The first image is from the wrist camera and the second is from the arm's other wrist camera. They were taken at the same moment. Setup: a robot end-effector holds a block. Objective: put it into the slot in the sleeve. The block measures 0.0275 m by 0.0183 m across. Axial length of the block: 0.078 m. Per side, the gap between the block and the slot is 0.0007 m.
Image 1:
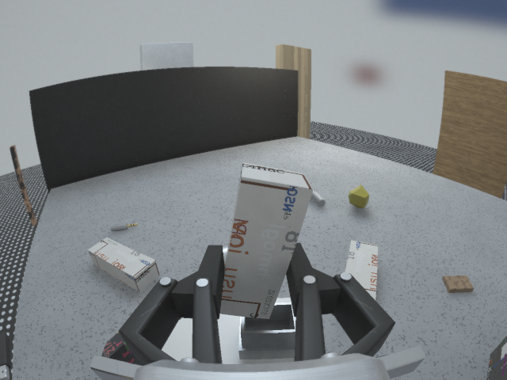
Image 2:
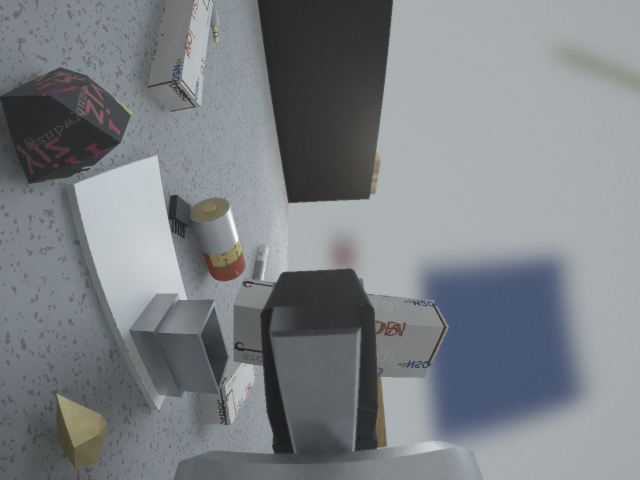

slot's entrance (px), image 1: (268,317)
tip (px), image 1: (244,304)
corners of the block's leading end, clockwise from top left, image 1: (220,289), (267,295), (269,319), (218,313)
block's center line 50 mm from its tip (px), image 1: (262,232)
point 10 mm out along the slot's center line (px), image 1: (269,306)
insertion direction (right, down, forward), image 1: [0.02, 0.92, 0.39]
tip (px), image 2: (238,320)
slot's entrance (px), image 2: (215,347)
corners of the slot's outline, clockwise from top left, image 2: (214,305), (228,357), (218,387), (200,335)
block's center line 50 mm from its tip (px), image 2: (366,335)
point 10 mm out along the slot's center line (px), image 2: (238,347)
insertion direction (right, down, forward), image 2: [-1.00, 0.05, 0.00]
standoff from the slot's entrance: 12.4 mm
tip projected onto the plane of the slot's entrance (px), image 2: (208,320)
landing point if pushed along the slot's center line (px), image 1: (244,317)

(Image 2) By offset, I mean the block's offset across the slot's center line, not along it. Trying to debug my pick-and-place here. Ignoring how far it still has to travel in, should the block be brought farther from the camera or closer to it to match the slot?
Farther

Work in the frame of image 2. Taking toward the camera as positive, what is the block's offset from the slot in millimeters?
8.8 mm

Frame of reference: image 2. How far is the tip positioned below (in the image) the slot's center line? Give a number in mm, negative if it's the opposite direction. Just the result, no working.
-11.1

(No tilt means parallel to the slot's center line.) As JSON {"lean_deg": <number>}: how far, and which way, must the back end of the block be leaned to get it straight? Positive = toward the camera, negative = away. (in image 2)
{"lean_deg": 7}

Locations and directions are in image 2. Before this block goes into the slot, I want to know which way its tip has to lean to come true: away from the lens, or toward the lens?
Away from the lens

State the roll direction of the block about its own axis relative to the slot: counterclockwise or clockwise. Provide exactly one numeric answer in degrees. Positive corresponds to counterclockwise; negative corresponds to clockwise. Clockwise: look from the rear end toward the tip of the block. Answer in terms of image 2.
1

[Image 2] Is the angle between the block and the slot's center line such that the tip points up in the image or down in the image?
up

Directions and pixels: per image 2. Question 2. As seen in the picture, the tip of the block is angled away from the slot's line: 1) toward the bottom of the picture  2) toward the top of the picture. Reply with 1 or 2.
2

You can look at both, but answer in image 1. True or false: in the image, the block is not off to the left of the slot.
False

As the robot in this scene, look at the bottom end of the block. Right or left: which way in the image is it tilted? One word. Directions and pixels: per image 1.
left
